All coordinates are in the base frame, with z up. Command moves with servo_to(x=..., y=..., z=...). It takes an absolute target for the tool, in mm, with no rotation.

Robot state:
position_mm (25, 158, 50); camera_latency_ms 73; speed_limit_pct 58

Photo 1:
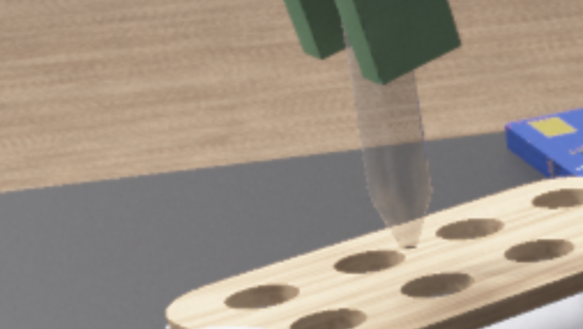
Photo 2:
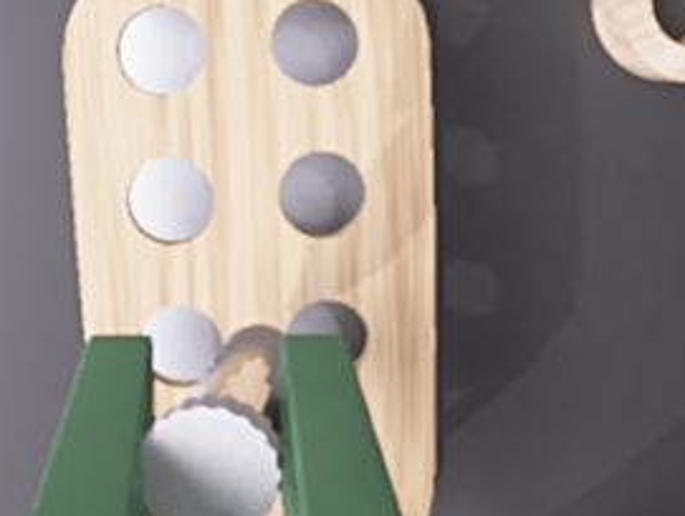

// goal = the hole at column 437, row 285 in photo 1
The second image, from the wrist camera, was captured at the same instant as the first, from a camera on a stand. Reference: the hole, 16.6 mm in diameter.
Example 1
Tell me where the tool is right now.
(25, 158, 50)
